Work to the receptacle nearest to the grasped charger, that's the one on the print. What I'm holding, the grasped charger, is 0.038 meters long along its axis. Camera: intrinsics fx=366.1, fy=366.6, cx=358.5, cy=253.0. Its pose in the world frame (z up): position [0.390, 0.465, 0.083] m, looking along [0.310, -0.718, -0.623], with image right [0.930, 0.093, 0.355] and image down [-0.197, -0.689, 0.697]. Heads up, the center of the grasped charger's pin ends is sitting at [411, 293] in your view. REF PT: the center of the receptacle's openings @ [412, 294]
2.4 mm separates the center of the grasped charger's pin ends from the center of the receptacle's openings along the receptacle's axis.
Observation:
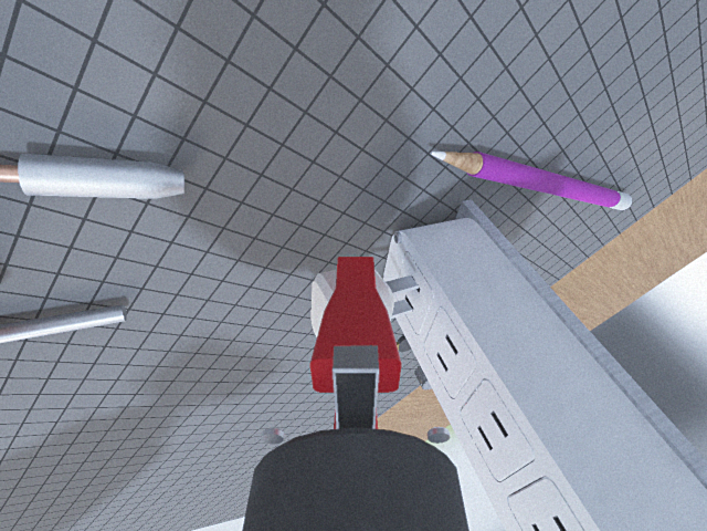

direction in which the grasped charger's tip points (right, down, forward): [0.89, -0.19, 0.42]
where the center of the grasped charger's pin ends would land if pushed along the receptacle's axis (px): [417, 292]
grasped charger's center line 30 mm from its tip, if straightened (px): [339, 312]
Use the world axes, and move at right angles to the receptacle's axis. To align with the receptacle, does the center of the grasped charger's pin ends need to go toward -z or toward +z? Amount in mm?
-z, 2.5 mm
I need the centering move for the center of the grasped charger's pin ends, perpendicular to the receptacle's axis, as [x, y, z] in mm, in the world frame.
[0.0, -4.2, -2.5]
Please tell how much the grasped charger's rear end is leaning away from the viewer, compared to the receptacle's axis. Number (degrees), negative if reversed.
-6
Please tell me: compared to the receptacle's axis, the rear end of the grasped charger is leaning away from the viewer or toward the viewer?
toward
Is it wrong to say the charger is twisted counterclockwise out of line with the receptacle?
No
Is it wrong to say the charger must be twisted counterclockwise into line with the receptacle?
Yes
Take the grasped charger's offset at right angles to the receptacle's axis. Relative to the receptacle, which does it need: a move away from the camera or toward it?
away
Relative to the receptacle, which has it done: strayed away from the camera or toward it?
toward
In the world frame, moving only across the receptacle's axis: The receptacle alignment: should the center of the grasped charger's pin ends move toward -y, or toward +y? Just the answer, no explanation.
-y
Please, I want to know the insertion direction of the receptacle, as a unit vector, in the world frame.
[1.00, 0.00, 0.00]
